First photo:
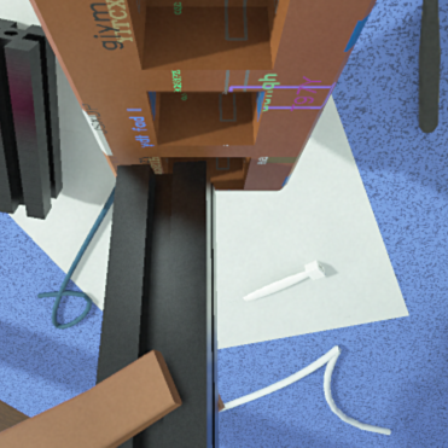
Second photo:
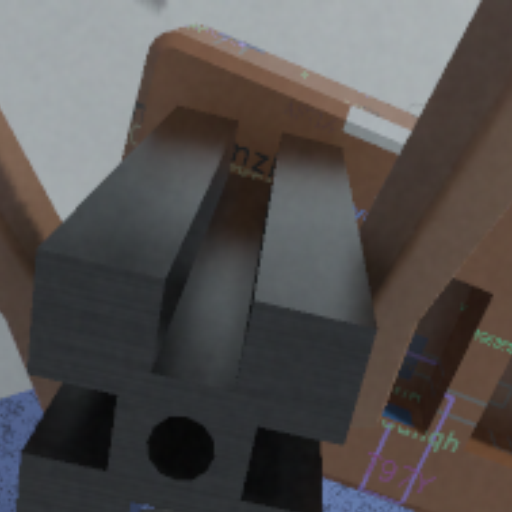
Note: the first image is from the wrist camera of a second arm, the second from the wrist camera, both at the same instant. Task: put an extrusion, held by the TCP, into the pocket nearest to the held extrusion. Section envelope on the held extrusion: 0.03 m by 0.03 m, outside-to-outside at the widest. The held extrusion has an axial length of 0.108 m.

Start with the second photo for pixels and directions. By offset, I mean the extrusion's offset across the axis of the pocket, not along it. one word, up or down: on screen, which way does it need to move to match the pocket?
down

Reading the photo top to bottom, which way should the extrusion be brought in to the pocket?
Toward the bottom

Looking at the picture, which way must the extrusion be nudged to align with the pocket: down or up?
Down

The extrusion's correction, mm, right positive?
-8.9 mm

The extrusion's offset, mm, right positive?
8.9 mm

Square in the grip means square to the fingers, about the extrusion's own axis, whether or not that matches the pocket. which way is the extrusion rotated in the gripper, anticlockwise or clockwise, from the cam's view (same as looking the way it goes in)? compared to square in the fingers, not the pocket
clockwise

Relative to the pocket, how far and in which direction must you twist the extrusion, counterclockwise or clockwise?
Twist it 7.3° clockwise.

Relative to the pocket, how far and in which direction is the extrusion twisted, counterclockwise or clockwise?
It's twisted 7.3° counterclockwise.
